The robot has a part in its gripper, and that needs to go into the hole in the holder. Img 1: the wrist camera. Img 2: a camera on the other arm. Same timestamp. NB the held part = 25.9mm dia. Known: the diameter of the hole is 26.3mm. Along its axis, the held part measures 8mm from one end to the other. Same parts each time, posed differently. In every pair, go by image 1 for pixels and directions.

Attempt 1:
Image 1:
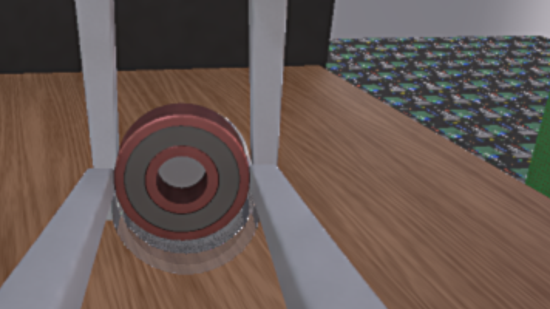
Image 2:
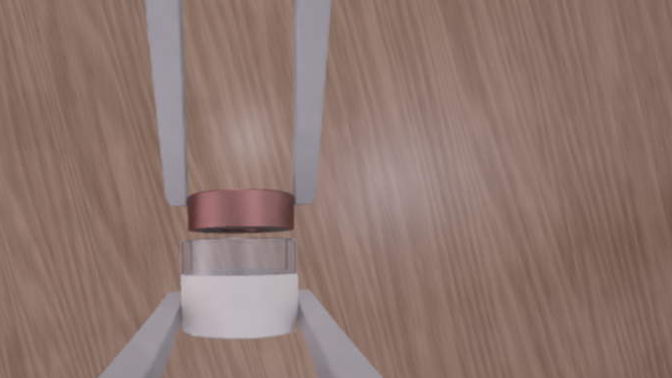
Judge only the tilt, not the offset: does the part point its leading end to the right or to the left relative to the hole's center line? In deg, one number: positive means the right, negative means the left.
0
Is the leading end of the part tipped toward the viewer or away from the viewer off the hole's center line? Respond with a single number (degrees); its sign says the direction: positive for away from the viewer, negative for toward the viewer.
0

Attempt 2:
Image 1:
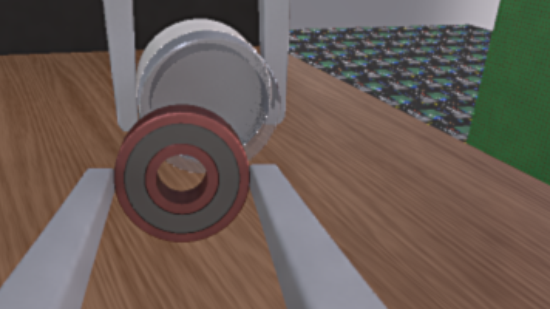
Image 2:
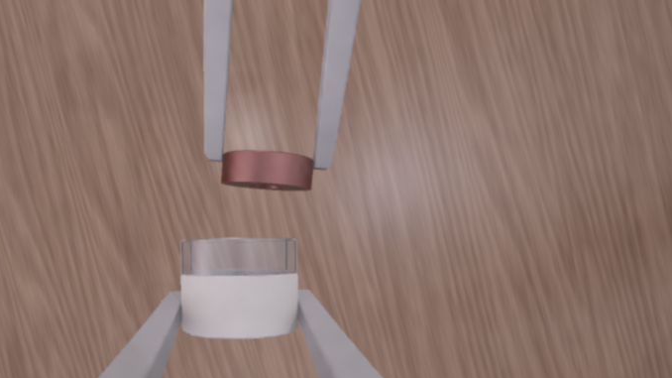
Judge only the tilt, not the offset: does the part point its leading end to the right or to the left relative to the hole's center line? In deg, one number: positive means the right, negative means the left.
+3
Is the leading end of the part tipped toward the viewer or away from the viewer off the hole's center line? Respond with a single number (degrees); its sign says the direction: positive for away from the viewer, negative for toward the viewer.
+7

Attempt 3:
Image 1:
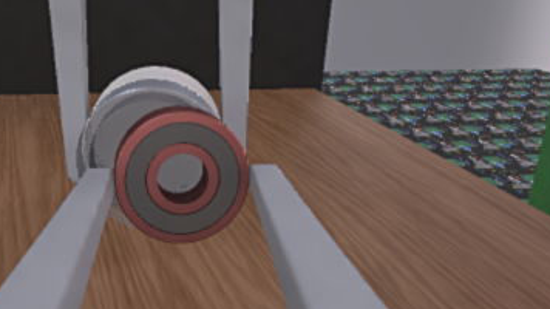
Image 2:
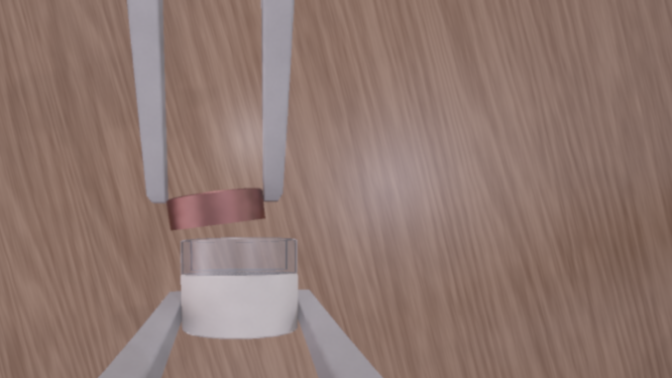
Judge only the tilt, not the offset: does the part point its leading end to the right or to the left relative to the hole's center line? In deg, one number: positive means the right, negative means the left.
-6
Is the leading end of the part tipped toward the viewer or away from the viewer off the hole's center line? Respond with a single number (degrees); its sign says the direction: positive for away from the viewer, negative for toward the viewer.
+6

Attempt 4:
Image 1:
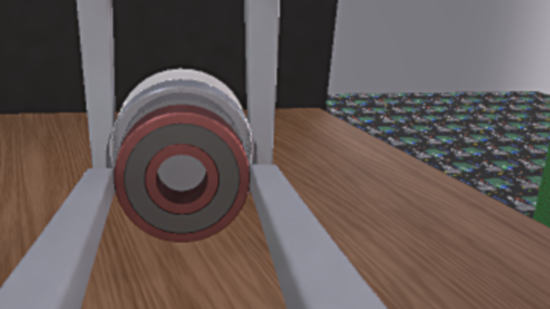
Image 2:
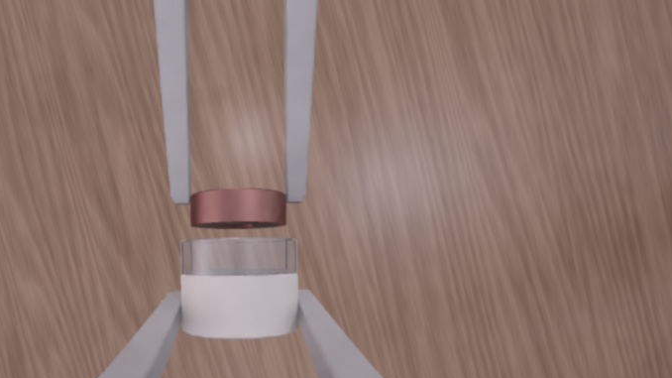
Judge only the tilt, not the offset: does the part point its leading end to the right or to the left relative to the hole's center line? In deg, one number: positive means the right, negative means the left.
0
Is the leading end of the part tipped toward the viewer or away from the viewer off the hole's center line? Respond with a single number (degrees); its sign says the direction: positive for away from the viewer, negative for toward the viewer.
0

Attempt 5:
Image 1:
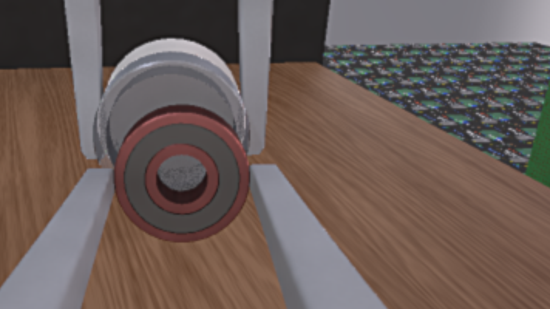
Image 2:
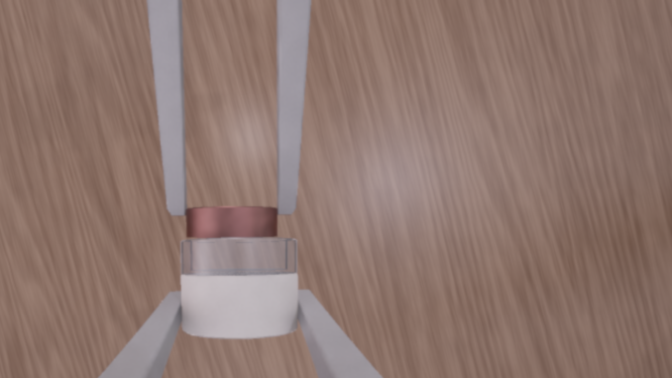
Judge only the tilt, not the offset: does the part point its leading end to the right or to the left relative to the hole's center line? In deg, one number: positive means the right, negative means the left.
0
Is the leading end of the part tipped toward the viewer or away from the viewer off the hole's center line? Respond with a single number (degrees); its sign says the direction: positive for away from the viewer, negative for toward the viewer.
+4

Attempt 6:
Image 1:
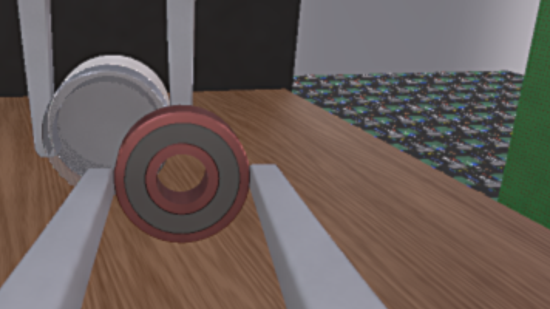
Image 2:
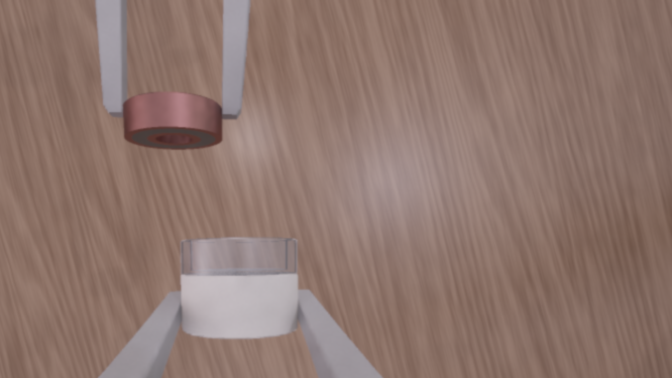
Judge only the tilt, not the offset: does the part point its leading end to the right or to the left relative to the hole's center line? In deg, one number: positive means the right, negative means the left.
0
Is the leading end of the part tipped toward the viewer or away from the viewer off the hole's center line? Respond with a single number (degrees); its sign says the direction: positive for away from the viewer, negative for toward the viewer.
+3
